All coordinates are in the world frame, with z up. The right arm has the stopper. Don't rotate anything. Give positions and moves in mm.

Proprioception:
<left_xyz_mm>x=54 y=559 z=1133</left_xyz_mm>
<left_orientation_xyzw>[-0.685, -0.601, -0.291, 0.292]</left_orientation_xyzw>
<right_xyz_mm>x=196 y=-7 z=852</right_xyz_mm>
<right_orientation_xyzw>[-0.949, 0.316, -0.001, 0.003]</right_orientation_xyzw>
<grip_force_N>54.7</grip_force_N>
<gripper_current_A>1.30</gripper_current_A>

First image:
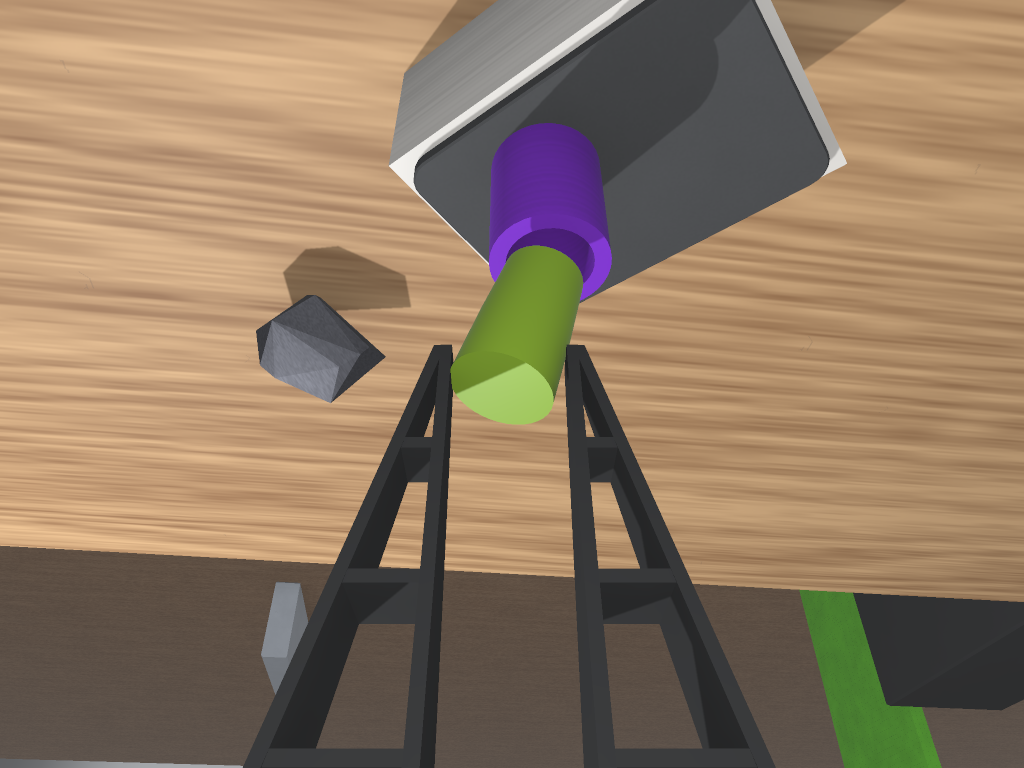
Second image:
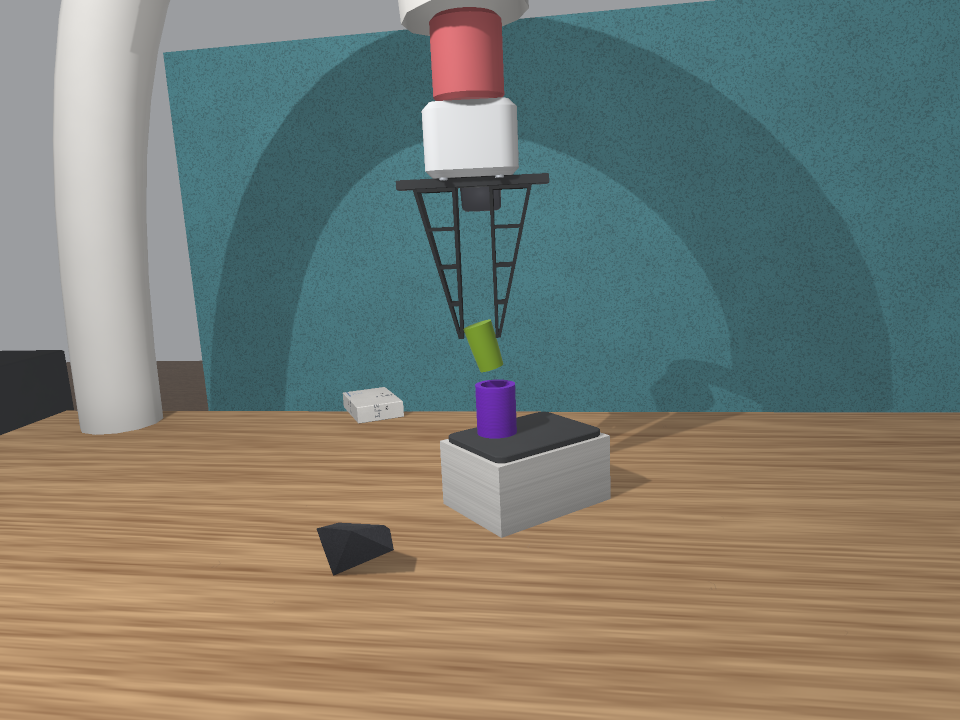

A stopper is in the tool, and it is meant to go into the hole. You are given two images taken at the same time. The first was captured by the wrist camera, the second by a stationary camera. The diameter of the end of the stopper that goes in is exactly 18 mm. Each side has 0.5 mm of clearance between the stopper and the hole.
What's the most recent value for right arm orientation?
[-0.949, 0.316, -0.001, 0.003]
